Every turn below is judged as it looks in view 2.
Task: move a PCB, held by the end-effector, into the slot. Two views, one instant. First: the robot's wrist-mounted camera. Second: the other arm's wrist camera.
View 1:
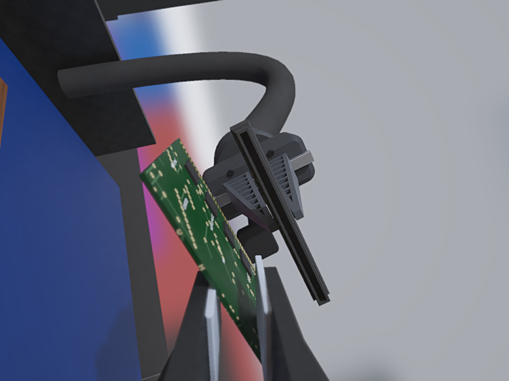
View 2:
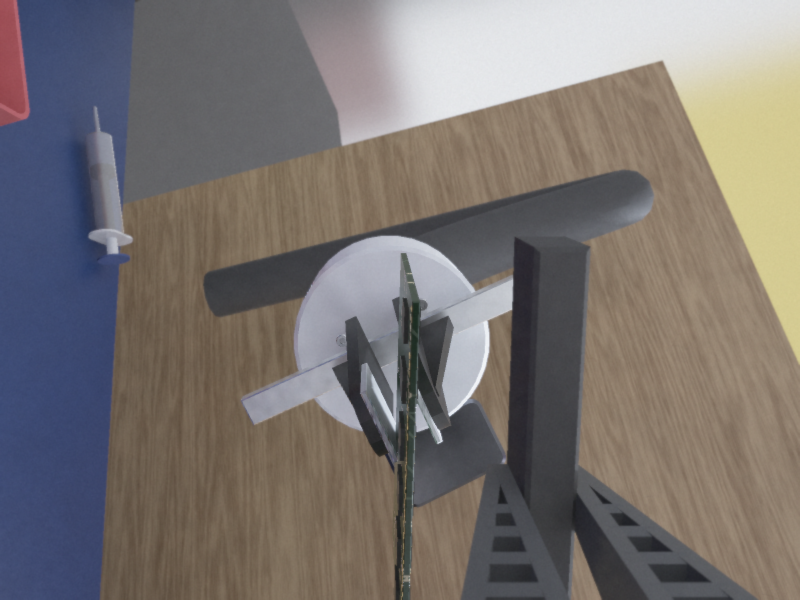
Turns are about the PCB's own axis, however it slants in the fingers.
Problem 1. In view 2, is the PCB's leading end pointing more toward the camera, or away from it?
Toward
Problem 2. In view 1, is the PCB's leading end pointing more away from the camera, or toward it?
Away
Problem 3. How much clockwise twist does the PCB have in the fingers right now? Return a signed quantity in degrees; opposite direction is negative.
26
